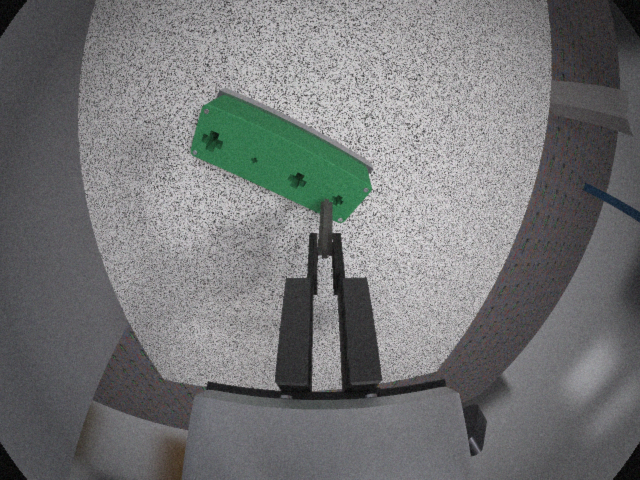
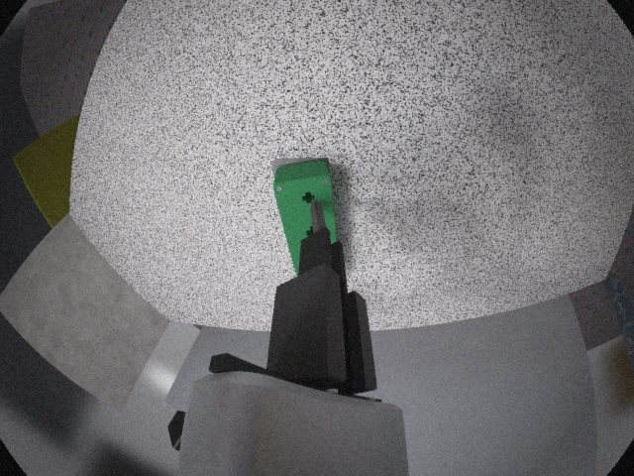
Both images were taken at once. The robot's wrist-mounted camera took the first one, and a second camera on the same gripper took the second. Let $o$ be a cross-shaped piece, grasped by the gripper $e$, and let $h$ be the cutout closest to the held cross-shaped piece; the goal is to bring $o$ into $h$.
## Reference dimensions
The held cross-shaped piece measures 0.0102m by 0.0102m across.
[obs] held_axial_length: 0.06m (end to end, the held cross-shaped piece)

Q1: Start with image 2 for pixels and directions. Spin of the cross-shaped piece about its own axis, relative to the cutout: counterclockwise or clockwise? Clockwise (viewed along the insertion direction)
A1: Counterclockwise
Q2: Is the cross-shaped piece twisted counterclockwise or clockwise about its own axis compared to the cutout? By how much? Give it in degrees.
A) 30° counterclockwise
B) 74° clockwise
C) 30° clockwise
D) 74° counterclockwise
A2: A
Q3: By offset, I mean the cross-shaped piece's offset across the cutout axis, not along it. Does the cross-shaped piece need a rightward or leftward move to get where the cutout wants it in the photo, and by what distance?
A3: Leftward, 5.3 mm
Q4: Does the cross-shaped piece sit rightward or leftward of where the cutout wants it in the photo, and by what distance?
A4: Rightward, 5.3 mm
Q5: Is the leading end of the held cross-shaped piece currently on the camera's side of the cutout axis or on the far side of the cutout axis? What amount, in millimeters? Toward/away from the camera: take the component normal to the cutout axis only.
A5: Far side, 7.3 mm
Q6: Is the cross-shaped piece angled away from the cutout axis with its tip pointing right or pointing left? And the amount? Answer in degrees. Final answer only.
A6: 0°
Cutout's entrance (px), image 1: (336, 200)
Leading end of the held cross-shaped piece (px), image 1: (326, 203)
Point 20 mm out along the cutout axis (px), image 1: (337, 215)
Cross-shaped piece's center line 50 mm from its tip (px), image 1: (325, 244)
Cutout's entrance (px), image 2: (308, 198)
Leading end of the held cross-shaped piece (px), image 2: (315, 205)
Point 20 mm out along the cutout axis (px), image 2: (310, 210)
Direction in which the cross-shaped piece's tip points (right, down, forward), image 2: [-0.09, -0.64, 0.76]
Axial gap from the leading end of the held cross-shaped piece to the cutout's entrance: 2.9 mm
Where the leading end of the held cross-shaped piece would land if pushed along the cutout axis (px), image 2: (315, 203)
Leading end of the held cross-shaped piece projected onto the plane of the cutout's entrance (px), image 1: (326, 201)
